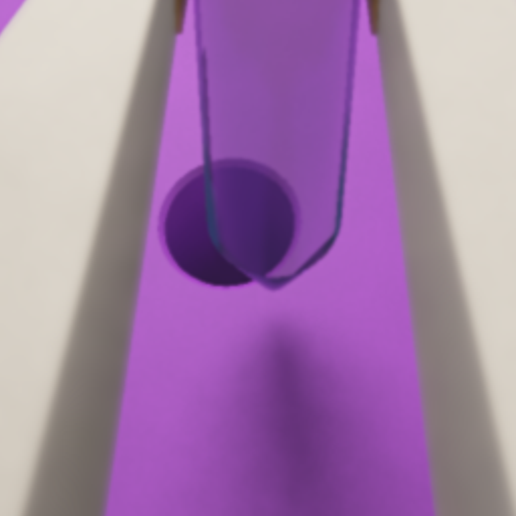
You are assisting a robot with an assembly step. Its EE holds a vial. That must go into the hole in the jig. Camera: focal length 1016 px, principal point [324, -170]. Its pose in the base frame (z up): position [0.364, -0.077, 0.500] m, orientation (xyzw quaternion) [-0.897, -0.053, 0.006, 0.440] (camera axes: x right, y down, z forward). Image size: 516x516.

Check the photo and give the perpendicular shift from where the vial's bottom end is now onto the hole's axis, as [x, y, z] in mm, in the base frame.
[-9.1, 12.6, 0.0]
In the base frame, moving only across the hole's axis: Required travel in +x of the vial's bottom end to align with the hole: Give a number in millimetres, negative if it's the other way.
-9.1
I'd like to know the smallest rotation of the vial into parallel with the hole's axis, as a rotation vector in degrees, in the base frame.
[0, 0, 0]
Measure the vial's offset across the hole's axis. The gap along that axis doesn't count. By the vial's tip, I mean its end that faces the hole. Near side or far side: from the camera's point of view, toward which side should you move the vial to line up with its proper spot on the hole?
Far side
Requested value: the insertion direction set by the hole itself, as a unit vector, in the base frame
[0.00, 0.00, -1.00]
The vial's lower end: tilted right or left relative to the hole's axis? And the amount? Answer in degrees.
0.0°
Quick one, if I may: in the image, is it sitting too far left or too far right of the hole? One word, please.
right
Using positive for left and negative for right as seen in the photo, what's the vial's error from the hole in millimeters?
-6.9 mm
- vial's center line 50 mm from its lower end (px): [276, 62]
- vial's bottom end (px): [274, 275]
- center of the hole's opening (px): [230, 220]
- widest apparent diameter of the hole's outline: 132 px
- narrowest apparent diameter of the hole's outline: 119 px
